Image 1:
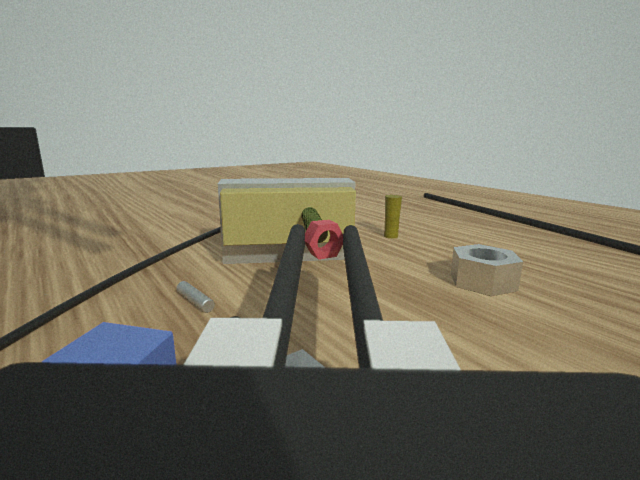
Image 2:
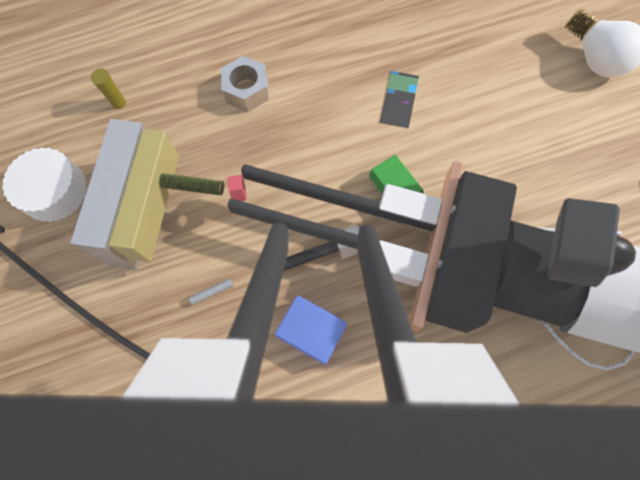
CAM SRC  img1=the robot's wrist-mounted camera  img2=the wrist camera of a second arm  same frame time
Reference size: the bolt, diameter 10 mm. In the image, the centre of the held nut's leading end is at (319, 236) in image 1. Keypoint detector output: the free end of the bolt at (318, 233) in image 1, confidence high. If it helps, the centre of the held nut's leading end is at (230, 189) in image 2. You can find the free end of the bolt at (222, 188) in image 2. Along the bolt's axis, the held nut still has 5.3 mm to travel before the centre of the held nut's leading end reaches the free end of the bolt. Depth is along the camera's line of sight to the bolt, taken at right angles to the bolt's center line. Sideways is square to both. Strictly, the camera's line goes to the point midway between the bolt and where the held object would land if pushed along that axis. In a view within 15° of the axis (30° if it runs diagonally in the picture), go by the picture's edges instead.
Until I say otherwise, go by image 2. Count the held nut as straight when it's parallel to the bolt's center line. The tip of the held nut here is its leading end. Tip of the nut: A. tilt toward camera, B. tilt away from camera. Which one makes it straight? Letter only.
B
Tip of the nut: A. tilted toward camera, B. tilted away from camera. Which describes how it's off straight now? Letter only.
A
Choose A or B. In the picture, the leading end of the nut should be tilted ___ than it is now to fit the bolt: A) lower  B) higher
B
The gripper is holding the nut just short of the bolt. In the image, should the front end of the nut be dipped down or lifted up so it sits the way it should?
up
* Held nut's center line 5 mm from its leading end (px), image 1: (324, 239)
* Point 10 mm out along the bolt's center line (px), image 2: (237, 190)
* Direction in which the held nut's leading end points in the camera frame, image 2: [-0.99, 0.17, -0.02]
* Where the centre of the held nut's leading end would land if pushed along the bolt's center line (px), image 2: (222, 188)
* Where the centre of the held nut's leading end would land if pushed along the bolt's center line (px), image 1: (318, 233)
